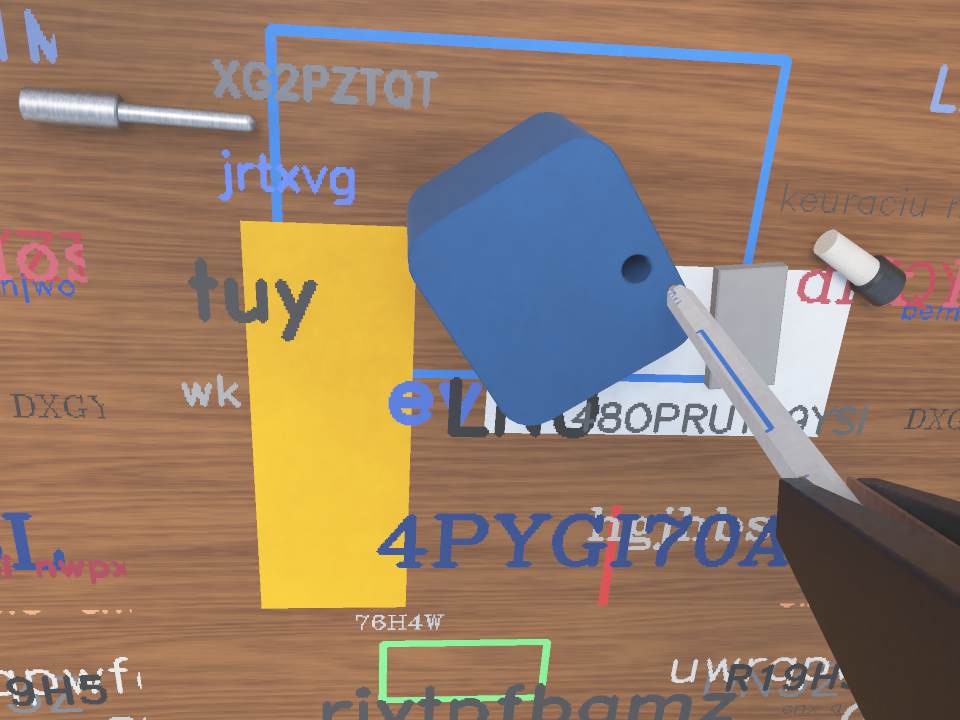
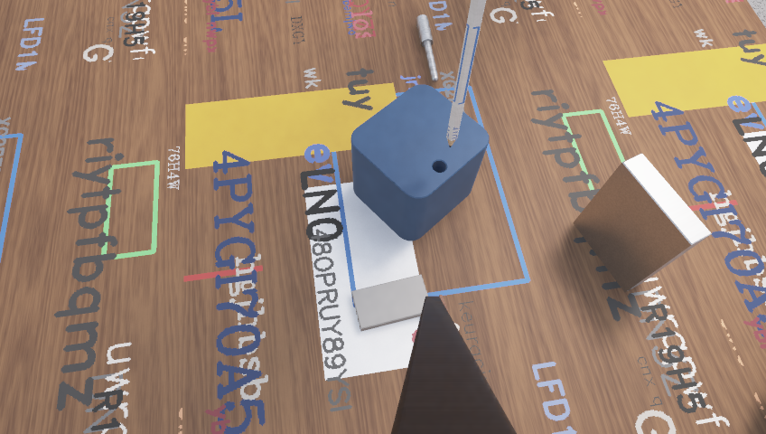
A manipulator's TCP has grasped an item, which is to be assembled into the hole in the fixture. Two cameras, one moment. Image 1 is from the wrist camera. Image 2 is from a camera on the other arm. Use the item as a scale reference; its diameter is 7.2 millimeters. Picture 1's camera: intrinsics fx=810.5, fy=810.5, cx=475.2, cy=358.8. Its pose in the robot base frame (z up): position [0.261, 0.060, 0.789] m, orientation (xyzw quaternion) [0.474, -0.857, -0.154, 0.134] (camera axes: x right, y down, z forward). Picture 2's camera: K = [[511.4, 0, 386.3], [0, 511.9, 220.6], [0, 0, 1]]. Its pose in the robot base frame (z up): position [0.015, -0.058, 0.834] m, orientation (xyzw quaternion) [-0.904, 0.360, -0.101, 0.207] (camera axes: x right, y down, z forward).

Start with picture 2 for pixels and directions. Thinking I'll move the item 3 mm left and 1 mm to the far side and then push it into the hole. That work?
Not yet. Swing the item's tail end 4° to the near side, pivoting on its leading end. Then make that move, and guide it straight in.
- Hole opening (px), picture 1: (637, 269)
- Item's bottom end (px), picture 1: (671, 286)
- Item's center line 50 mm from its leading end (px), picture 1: (724, 359)
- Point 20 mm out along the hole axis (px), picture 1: (656, 291)
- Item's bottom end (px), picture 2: (450, 147)
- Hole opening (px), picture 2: (439, 166)
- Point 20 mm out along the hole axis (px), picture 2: (443, 147)
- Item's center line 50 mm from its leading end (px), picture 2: (462, 83)
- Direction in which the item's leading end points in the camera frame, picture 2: [-0.02, 0.52, 0.85]
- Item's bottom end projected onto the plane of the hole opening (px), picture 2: (444, 168)
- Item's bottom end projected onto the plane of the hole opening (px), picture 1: (646, 261)

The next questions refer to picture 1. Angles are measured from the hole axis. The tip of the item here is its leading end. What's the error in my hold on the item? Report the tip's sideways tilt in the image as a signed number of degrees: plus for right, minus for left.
5°
